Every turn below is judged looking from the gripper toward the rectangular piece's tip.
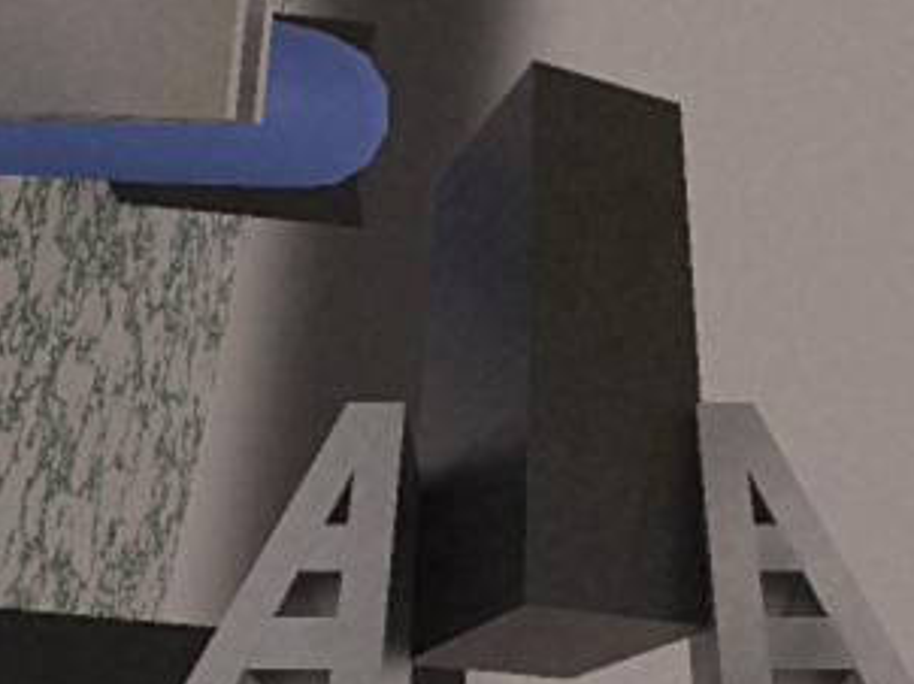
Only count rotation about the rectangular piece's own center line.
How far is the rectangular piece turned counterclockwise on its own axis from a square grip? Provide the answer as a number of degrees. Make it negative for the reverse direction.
-26
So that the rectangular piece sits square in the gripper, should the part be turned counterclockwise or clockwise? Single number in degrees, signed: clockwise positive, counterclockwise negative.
-26
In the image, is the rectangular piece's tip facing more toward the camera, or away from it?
away
